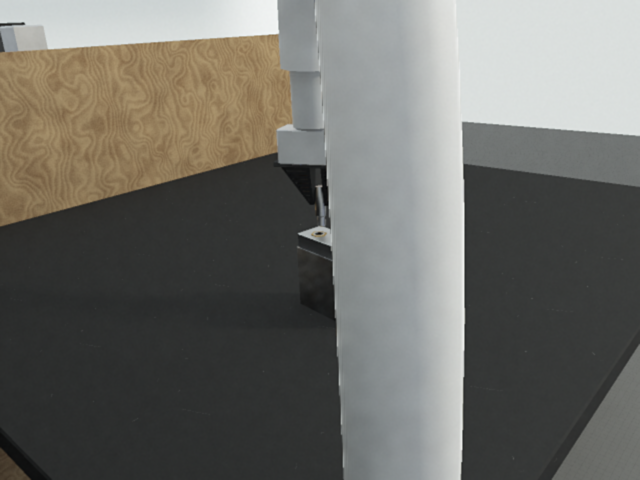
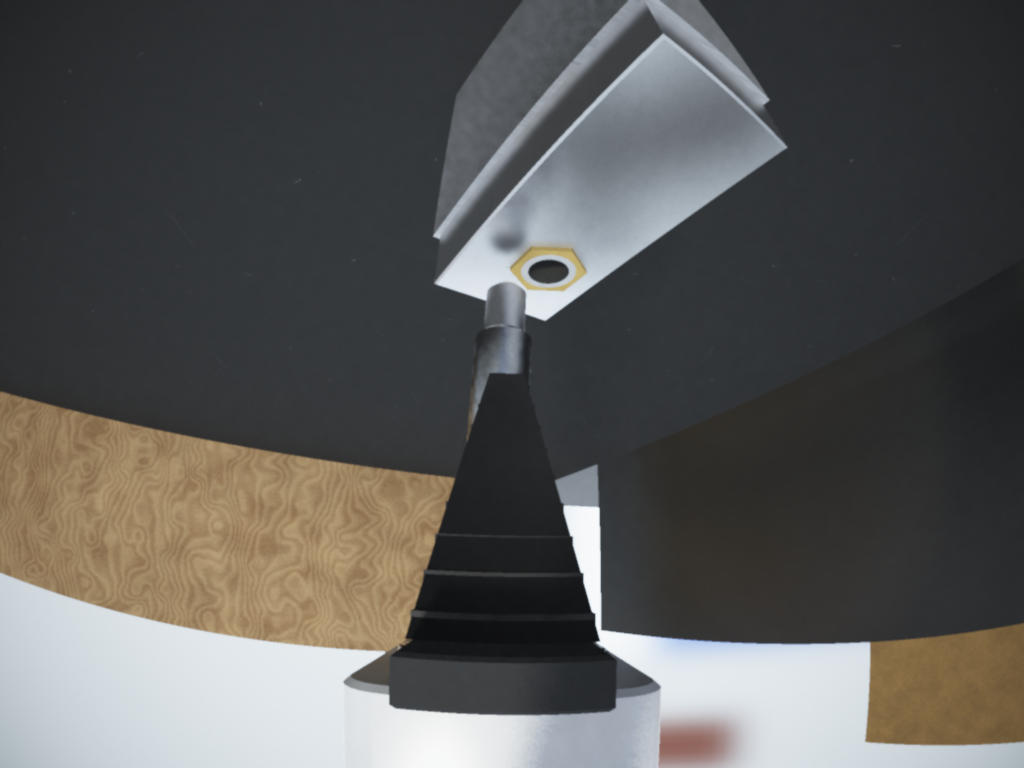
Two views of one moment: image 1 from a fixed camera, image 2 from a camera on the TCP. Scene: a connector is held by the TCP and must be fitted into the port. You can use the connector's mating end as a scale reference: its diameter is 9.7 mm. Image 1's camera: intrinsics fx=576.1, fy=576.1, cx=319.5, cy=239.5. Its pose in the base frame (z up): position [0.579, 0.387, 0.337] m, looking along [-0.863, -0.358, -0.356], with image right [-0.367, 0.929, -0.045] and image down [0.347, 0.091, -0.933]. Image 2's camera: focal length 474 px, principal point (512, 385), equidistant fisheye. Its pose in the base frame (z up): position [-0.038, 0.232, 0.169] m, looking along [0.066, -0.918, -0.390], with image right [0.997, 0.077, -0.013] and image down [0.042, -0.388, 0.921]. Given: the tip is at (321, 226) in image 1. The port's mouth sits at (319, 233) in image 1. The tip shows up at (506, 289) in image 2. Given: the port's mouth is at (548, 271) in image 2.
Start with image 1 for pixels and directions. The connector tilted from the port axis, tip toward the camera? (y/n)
yes

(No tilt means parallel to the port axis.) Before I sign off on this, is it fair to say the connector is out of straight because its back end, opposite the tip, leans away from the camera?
Yes

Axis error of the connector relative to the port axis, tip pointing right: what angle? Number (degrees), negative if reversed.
1

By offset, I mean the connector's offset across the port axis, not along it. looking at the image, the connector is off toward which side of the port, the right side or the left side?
the right side

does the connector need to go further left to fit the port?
yes

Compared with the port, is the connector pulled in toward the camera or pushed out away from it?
Pushed out

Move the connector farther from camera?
No
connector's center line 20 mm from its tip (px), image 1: (320, 210)
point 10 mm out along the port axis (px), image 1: (318, 225)
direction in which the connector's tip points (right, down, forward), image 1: [0.06, 0.95, 0.31]
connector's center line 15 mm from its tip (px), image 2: (503, 343)
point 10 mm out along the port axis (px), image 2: (549, 304)
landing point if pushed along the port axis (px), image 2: (507, 270)
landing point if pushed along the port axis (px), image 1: (321, 230)

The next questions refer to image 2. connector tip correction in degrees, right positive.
-2

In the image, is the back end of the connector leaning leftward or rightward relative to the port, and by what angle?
Leftward, 2°
